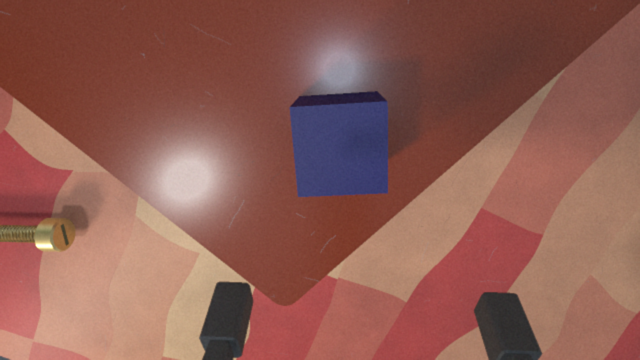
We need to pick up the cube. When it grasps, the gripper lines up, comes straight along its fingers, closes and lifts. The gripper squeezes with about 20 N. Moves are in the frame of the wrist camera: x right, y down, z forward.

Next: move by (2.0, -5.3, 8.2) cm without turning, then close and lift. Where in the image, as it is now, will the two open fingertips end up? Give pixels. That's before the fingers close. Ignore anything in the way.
(317, 148) and (448, 151)

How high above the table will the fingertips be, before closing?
3.0 cm

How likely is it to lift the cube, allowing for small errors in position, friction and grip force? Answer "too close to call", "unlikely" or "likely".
unlikely
